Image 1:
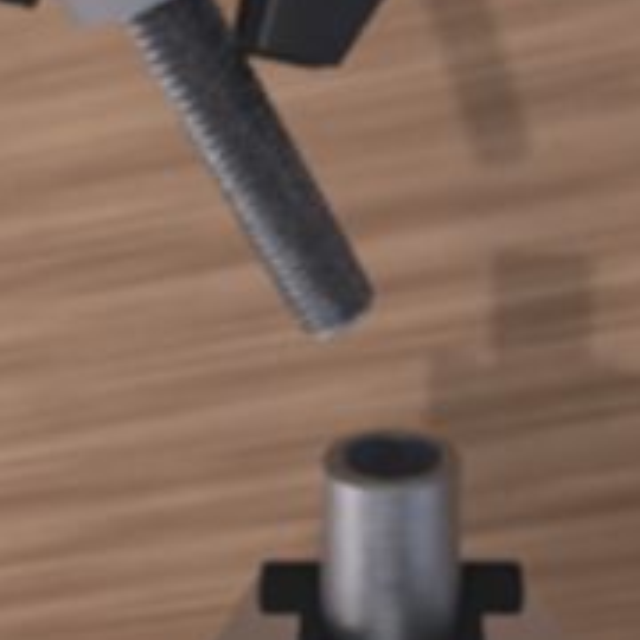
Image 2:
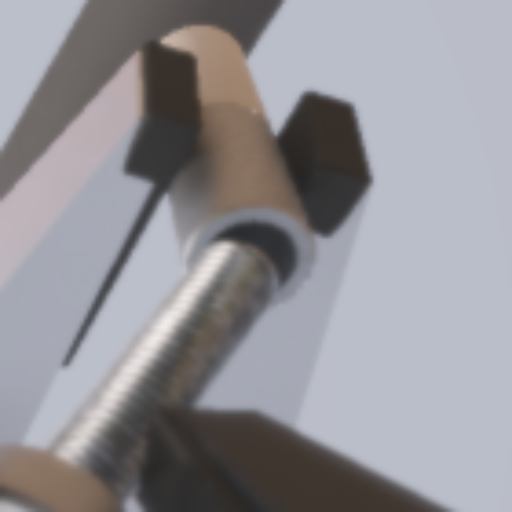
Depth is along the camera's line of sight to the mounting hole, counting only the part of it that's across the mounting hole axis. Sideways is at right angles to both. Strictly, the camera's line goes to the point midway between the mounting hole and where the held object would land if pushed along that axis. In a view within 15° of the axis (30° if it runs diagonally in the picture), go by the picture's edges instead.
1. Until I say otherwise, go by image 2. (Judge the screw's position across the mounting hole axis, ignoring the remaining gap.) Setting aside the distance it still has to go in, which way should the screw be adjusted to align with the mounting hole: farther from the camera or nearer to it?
Farther
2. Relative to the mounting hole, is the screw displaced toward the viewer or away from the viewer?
Toward the viewer
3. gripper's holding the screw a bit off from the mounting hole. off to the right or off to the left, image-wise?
to the left
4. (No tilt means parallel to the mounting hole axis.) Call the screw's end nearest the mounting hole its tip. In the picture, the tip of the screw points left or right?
right
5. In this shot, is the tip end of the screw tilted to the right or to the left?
It's tilted to the right.
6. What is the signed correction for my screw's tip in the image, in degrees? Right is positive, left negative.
-29°
